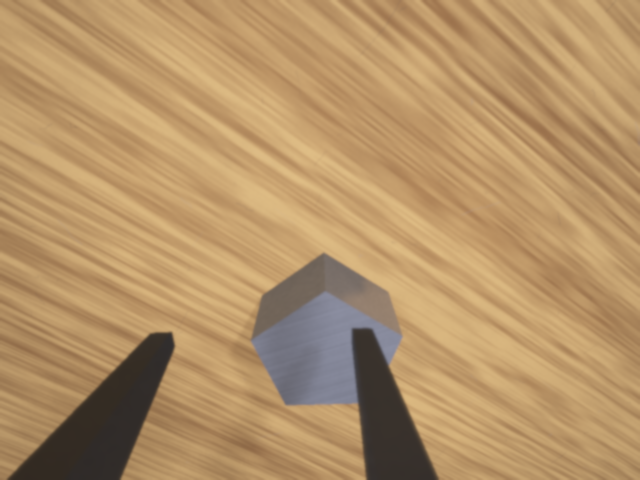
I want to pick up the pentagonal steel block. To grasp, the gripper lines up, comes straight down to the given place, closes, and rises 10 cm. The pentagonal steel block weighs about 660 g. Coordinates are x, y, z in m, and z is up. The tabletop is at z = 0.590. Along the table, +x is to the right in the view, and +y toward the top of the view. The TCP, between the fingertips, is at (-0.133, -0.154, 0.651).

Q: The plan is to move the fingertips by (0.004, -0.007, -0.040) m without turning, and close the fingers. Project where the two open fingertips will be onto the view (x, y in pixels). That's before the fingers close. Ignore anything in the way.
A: (218, 290) and (352, 287)

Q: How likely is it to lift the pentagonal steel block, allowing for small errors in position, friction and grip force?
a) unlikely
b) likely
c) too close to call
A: a

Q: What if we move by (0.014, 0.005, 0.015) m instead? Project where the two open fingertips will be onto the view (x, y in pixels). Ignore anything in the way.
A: (201, 358) and (406, 354)

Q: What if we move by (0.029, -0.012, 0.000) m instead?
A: (268, 367) and (439, 363)

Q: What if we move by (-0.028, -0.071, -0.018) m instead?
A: (150, 444) and (279, 441)

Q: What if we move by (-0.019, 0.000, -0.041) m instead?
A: (162, 274) and (297, 271)
